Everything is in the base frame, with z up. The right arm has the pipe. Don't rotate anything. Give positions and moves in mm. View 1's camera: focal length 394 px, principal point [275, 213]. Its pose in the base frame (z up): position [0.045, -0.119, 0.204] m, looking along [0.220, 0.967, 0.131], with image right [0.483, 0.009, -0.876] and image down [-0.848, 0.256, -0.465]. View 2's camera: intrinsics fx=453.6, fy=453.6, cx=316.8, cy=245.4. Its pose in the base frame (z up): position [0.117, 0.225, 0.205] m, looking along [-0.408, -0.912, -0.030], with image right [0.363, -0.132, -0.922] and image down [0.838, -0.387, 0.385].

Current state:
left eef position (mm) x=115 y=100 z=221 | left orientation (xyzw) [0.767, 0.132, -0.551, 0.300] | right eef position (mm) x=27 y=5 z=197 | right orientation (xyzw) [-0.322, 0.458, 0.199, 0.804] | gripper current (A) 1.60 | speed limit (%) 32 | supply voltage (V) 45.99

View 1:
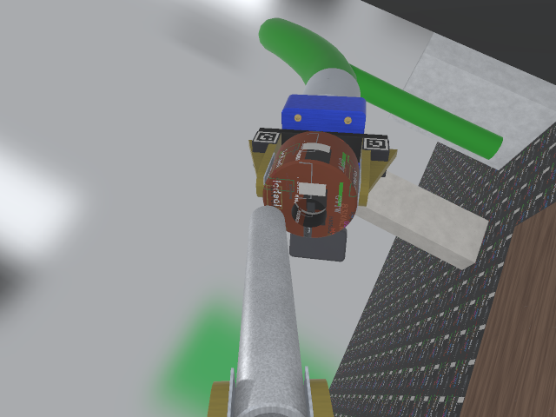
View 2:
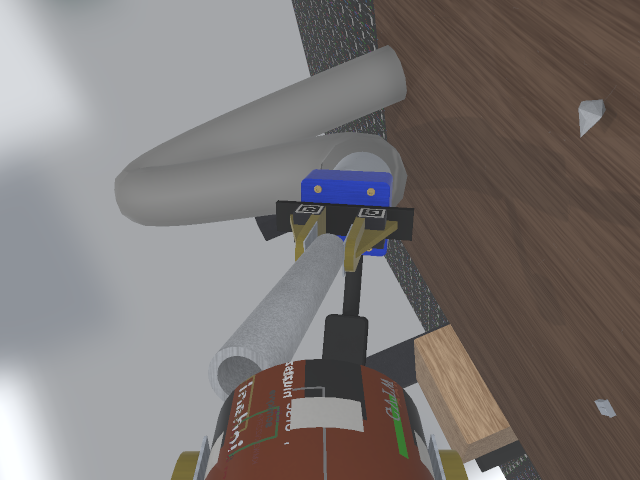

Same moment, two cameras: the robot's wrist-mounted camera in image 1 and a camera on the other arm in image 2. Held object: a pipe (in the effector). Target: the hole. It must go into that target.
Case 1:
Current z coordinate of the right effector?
197 mm
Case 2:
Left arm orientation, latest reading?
[0.767, 0.132, -0.551, 0.300]
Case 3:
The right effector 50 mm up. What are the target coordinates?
x=27 y=5 z=247
